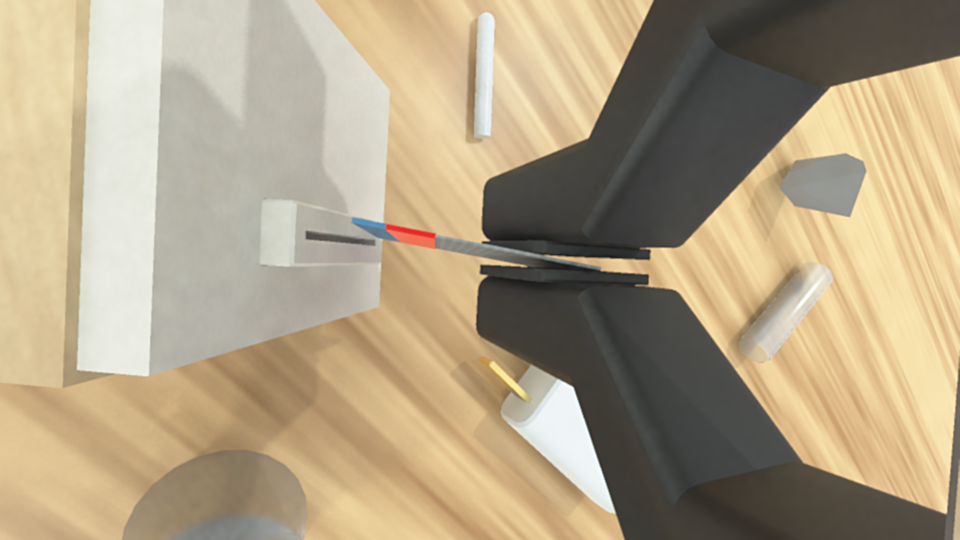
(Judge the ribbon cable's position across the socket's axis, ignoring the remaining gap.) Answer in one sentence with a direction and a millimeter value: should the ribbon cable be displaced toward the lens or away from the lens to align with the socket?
It should be displaced 2 mm away from the lens.
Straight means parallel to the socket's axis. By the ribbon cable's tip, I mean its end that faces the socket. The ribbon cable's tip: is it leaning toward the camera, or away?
toward
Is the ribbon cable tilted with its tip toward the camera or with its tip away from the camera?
It's tilted 11° with its tip toward the camera.
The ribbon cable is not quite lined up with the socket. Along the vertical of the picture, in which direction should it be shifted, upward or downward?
Downward
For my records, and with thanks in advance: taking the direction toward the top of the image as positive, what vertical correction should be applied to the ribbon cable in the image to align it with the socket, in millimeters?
-2 mm
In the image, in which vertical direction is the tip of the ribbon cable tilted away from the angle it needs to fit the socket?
Up
